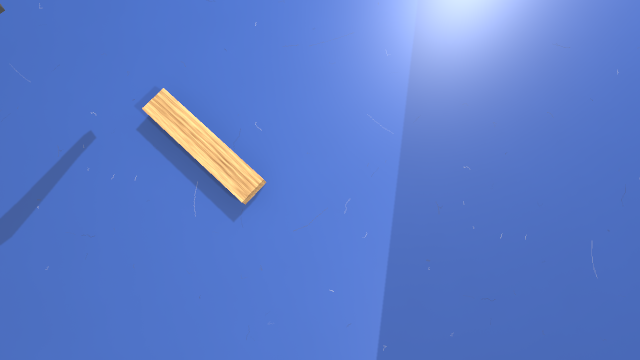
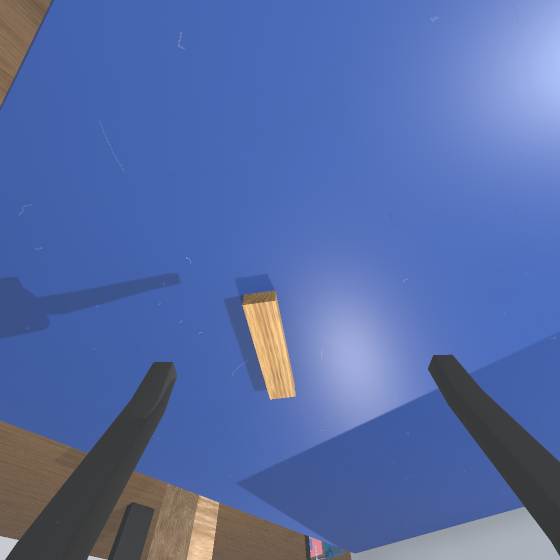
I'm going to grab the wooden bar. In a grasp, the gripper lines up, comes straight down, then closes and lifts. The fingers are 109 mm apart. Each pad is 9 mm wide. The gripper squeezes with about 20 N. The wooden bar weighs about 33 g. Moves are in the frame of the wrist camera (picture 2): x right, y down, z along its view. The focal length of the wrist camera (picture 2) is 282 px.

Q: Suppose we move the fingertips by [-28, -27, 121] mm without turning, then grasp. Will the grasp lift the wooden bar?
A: No.

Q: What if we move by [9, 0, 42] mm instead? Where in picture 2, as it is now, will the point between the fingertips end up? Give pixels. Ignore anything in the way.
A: [312, 343]

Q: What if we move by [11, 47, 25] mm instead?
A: [319, 441]

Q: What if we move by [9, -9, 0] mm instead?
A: [323, 344]

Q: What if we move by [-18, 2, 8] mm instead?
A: [261, 365]
